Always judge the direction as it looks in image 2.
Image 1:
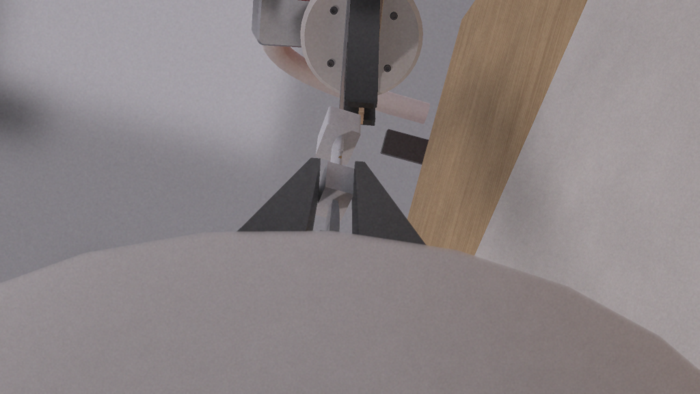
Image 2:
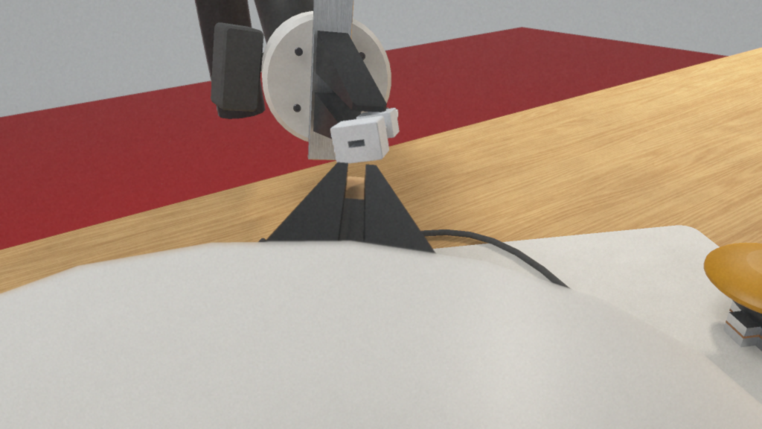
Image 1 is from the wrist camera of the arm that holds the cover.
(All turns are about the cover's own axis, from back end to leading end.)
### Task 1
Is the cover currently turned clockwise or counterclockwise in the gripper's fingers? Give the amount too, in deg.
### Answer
15° counterclockwise
